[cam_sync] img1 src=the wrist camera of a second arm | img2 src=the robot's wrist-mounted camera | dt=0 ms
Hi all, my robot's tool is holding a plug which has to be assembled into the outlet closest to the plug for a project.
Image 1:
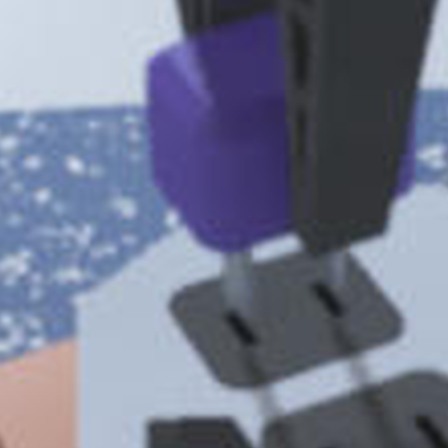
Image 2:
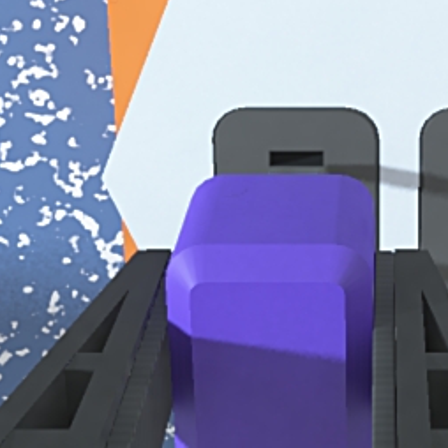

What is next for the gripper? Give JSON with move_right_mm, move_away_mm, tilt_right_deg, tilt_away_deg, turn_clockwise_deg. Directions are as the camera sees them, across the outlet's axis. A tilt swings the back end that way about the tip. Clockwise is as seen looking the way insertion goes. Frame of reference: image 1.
{"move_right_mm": 0.1, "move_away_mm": 0.1, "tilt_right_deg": 0, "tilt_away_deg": 0, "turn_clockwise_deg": 0}
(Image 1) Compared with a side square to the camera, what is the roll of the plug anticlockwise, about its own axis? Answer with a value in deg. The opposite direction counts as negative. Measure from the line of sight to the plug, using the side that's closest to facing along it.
25.9
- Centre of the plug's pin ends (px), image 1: (283, 292)
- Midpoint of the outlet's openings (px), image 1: (285, 314)
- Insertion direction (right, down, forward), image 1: [0.10, 0.81, 0.57]
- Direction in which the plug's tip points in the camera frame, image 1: [0.10, 0.81, 0.57]
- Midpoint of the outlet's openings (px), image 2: (297, 203)
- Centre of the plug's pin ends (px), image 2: (295, 217)
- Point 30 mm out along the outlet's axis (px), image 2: (279, 321)
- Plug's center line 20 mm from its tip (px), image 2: (283, 295)
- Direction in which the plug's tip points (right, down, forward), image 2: [0.00, -0.30, 0.95]
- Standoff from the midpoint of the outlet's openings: 3.9 mm
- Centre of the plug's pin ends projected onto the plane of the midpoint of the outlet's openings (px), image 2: (297, 203)
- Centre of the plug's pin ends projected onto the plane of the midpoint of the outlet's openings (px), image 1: (284, 314)
